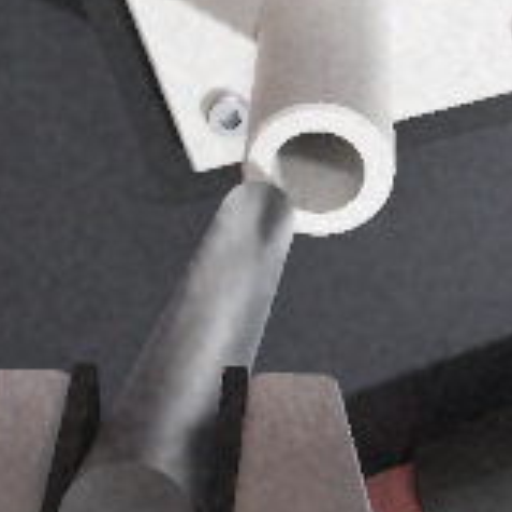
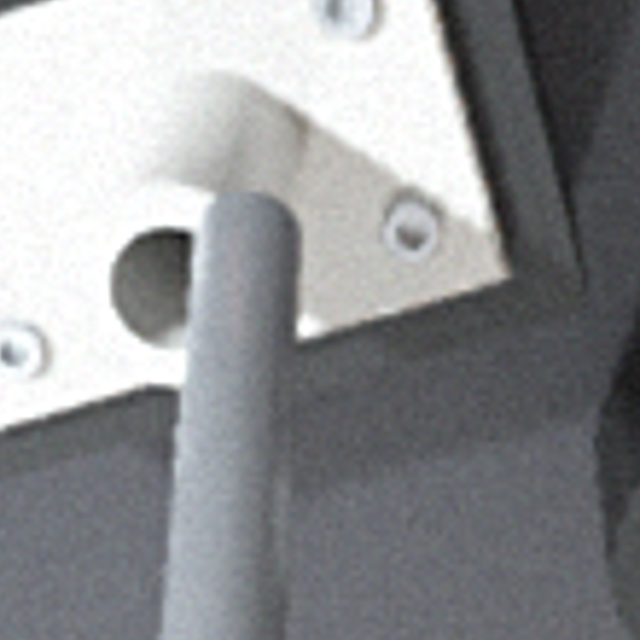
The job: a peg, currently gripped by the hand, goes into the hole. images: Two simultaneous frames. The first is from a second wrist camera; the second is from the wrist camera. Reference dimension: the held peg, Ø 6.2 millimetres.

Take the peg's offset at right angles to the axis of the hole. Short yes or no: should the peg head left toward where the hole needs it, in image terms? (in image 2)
Yes
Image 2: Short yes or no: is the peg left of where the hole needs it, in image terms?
No
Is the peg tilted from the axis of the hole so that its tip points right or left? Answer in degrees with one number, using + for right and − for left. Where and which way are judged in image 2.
-8
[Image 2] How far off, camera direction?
4.9 mm too close to the camera.
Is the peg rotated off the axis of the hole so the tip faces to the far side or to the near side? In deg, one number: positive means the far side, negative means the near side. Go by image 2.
-20
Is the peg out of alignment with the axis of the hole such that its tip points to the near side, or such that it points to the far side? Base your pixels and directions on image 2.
near side
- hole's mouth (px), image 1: (317, 172)
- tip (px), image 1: (257, 219)
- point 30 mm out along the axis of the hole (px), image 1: (303, 408)
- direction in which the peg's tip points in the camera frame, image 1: [0.04, -0.23, 0.97]
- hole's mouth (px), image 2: (171, 289)
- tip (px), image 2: (248, 235)
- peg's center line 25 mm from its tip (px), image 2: (229, 553)
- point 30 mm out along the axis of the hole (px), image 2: (104, 493)
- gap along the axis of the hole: 1.3 mm
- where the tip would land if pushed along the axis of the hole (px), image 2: (250, 229)
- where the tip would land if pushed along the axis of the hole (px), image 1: (258, 210)
